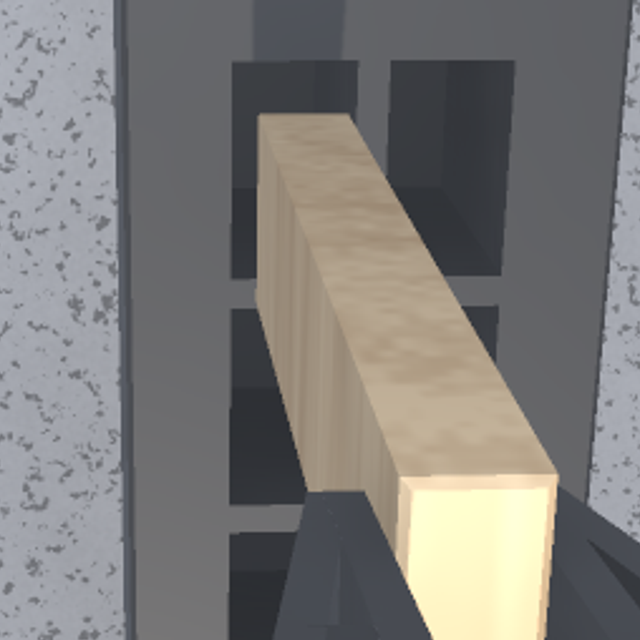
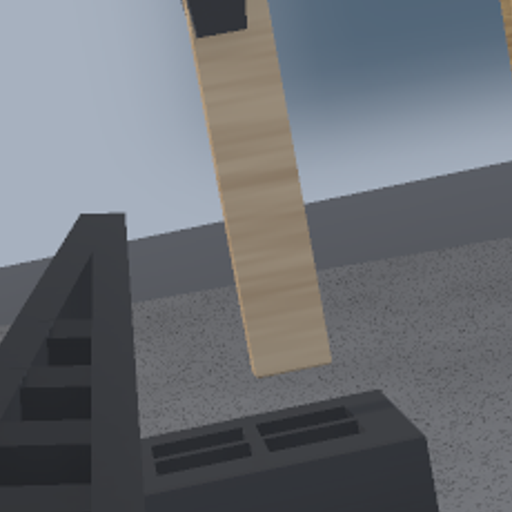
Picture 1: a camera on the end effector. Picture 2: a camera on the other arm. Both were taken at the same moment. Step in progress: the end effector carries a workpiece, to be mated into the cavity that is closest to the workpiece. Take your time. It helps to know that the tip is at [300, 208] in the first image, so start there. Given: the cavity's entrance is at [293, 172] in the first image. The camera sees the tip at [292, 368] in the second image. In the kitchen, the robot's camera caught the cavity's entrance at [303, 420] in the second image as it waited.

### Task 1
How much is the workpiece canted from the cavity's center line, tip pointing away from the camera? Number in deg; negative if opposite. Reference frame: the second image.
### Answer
0
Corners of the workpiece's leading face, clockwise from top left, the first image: [264, 119], [341, 119], [335, 293], [261, 294]
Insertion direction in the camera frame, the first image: [-0.08, -0.43, 0.90]
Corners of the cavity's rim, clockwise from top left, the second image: [255, 424], [345, 405], [354, 416], [261, 436]
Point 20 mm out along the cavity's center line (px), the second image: [287, 333]
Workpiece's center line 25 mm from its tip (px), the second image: [271, 258]
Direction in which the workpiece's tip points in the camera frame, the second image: [0.18, 0.97, 0.15]
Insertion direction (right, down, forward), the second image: [0.19, 0.97, 0.15]
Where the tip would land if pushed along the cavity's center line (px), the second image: [301, 420]
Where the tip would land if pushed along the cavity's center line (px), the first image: [287, 176]
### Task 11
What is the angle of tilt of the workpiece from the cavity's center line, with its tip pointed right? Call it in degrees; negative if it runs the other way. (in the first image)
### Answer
0
